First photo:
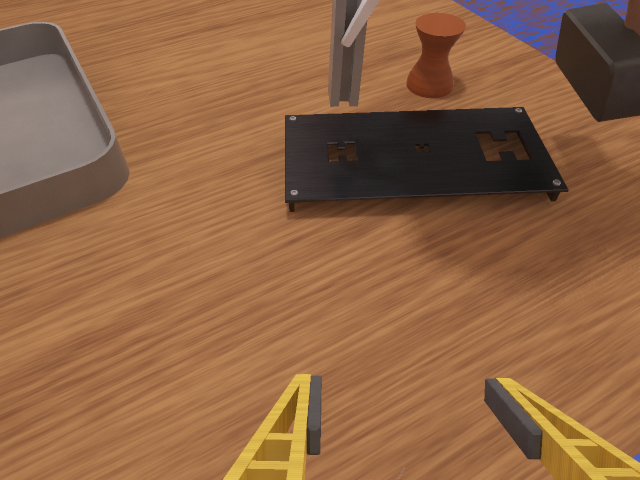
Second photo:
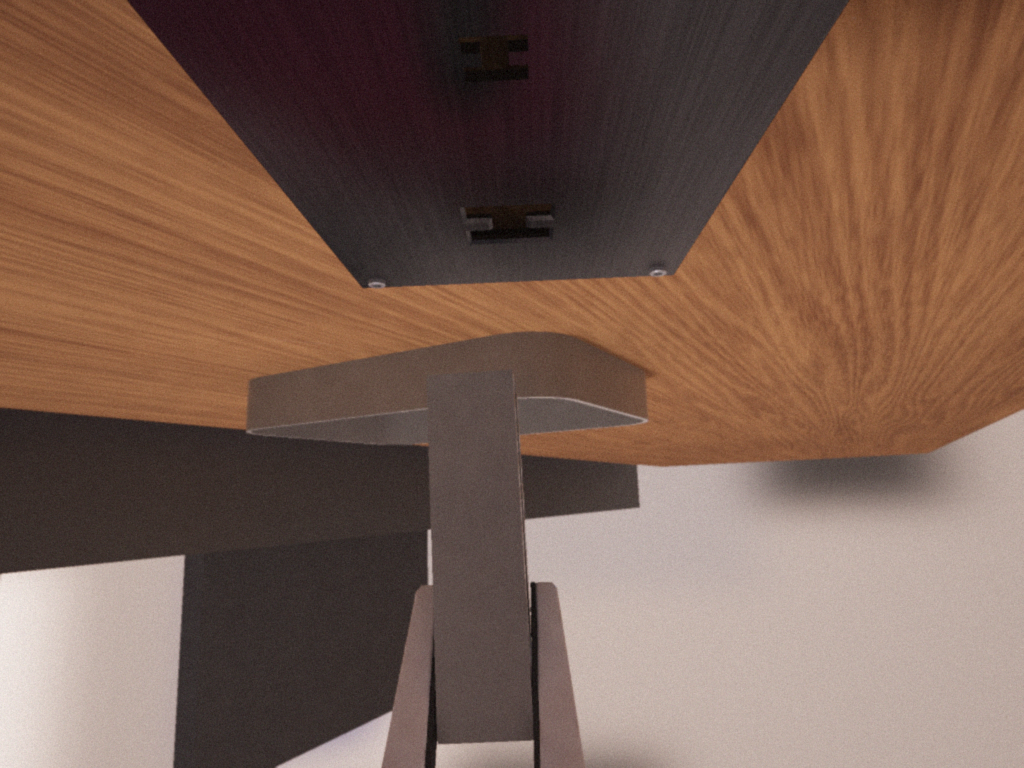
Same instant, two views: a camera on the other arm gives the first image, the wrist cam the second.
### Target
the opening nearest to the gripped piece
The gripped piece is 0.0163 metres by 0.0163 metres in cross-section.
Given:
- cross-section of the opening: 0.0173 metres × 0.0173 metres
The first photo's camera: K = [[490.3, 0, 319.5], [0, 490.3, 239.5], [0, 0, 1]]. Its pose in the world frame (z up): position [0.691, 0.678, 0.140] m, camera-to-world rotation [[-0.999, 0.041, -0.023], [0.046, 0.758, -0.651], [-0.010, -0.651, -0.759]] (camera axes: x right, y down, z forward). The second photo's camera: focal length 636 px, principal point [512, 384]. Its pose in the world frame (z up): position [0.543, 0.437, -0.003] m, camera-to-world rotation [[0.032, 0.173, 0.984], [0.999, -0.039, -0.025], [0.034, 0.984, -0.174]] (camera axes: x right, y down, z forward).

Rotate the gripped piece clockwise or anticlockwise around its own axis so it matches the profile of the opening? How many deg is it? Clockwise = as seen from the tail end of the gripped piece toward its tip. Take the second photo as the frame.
Clockwise, 2 degrees
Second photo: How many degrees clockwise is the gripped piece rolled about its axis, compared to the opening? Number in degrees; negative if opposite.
-2
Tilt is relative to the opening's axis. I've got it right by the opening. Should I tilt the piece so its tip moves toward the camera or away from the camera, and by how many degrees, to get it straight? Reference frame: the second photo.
Tip toward the camera, 2°
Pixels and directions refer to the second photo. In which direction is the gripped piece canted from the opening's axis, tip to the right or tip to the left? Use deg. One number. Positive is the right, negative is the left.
-1
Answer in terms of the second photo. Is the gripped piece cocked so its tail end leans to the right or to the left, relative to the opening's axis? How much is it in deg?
Right, 1 degree
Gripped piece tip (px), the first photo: [342, 98]
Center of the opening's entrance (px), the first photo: [341, 151]
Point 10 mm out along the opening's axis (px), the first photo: [342, 138]
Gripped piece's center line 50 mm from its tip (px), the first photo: [349, 14]
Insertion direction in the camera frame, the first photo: [0.01, 0.65, 0.76]
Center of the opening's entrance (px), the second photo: [509, 225]
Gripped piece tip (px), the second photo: [474, 381]
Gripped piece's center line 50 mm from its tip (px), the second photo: [486, 646]
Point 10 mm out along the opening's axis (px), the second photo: [510, 270]
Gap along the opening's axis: 0.0331 m
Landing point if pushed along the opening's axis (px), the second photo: [470, 226]
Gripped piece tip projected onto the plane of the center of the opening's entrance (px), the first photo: [341, 143]
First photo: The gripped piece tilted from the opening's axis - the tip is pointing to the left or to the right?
Left
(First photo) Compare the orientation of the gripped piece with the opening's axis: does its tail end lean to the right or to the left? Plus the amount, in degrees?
Right, 2 degrees
